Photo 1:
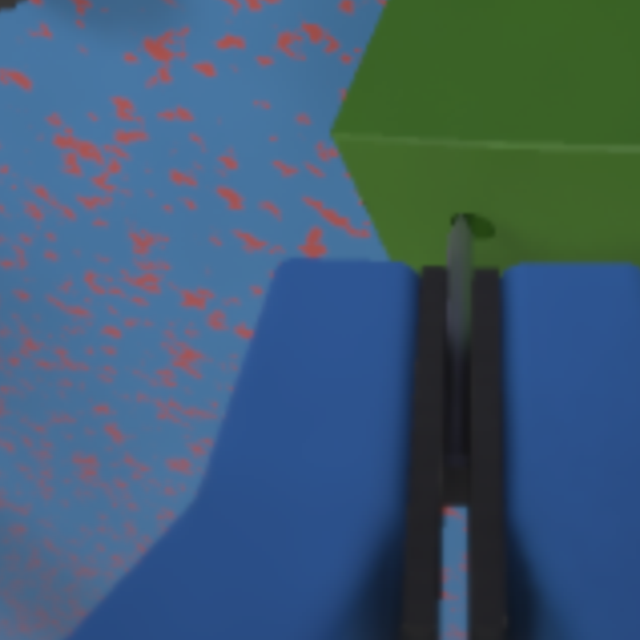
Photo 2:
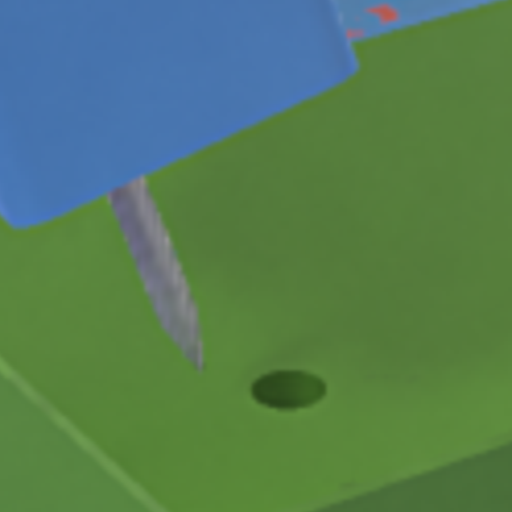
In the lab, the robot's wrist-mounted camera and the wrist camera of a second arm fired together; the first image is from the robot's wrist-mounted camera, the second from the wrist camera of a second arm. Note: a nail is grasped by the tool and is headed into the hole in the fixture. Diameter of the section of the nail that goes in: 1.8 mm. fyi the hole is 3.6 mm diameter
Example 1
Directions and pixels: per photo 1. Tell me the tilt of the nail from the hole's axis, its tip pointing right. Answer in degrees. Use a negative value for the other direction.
-11
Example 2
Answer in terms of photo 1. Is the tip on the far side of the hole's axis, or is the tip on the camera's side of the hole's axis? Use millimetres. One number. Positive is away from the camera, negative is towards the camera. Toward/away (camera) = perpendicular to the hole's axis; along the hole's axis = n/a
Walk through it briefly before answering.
Photo 1: tip at (461, 214), hole at (472, 226)
Photo 2: tip at (201, 371), hole at (288, 389)
Let g be the gap along the axis, d the offset away from photo 1's camera, and s the offset to the right in photo 1
s ≈ -1.1 mm
In photo 1 it looks -0.6 mm out along the axis: 0.84 g + 0.55 d = -0.6
In photo 2 it looks -4.0 mm across the axis (right is positive): 0.99 d - 0.11 s = -4.0
Solving: g = 2.0 mm, d = -4.2 mm
Final answer: -4.2
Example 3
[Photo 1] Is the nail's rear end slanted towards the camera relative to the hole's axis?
yes
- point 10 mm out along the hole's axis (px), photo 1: (437, 332)
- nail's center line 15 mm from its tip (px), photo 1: (458, 356)
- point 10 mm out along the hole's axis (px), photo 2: (283, 193)
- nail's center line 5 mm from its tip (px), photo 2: (160, 272)
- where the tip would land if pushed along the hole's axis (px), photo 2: (203, 409)
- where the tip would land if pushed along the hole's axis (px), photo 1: (468, 194)
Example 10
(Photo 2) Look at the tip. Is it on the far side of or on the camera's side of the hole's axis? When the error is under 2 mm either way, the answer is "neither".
neither
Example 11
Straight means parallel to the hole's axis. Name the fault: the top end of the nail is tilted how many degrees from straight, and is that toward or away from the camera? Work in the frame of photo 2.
9 degrees away from the camera
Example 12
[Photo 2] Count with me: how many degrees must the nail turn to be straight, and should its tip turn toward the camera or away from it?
9 degrees, away from the camera.
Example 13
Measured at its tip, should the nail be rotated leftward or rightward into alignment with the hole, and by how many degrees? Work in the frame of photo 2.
Leftward, 19°
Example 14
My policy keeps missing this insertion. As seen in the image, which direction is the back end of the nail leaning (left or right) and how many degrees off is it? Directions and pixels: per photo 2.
Left, 19 degrees
